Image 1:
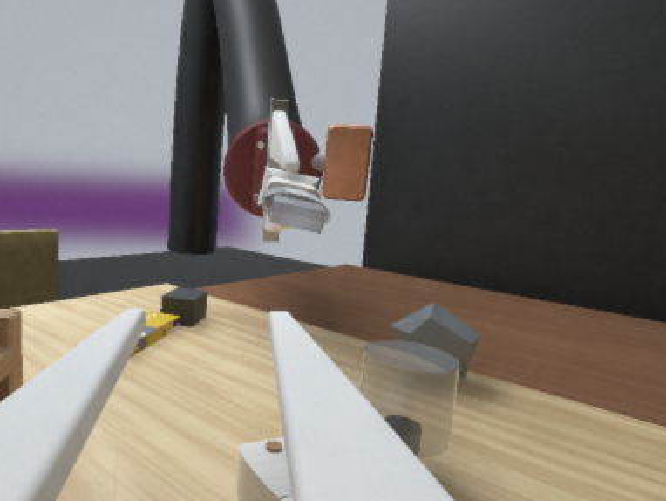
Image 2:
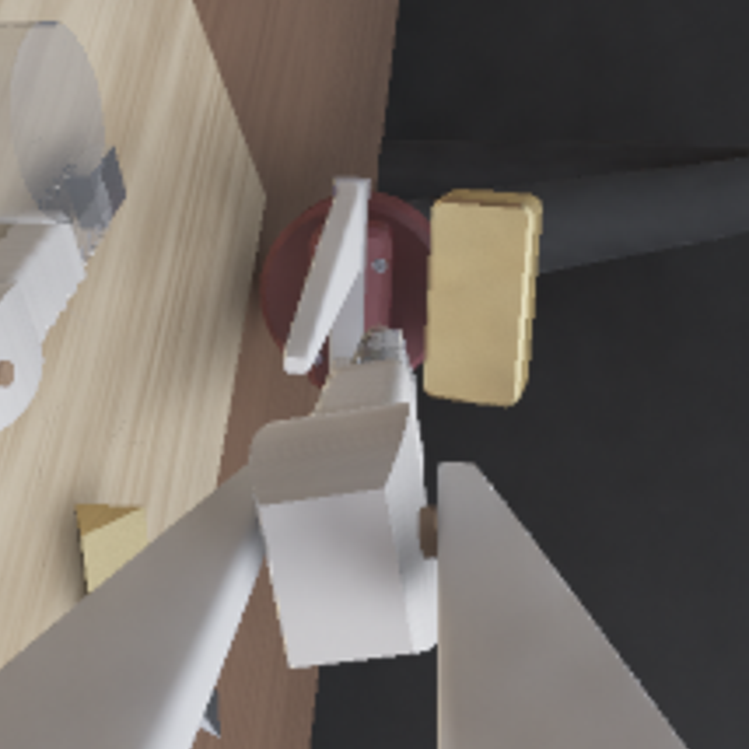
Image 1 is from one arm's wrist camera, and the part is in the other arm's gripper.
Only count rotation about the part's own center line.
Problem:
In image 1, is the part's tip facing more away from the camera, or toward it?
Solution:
toward

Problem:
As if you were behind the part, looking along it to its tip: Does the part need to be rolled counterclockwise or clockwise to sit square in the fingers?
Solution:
clockwise
